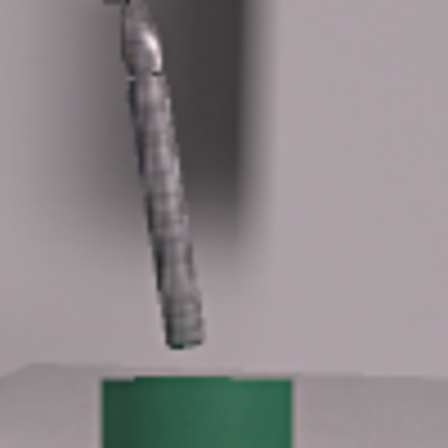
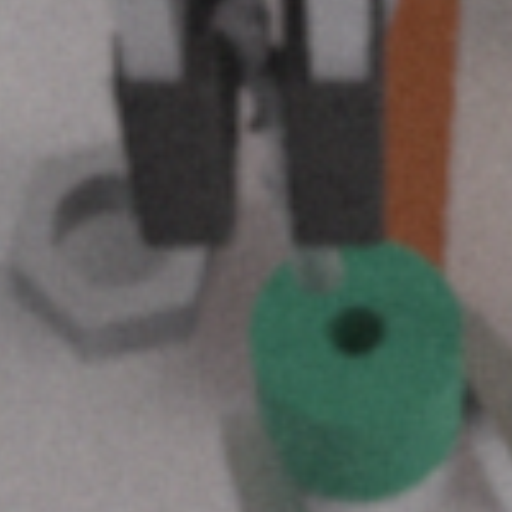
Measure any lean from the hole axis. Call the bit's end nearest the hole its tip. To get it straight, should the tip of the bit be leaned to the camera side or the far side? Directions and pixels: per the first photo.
Lean it 9° to the camera side.
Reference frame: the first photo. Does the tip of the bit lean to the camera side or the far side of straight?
It leans to the far side, by 9°.
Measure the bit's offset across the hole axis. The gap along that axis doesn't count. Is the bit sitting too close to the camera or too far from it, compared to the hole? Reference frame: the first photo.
Too far
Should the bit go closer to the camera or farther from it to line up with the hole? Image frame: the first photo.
Closer
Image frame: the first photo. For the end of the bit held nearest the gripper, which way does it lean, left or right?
left
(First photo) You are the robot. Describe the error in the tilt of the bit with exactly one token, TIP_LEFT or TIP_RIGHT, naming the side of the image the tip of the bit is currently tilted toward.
TIP_RIGHT
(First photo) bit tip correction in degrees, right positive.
-9
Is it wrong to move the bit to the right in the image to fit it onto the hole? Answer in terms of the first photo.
No
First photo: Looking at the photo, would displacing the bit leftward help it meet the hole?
No
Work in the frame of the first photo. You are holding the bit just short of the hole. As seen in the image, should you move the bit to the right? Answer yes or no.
Yes
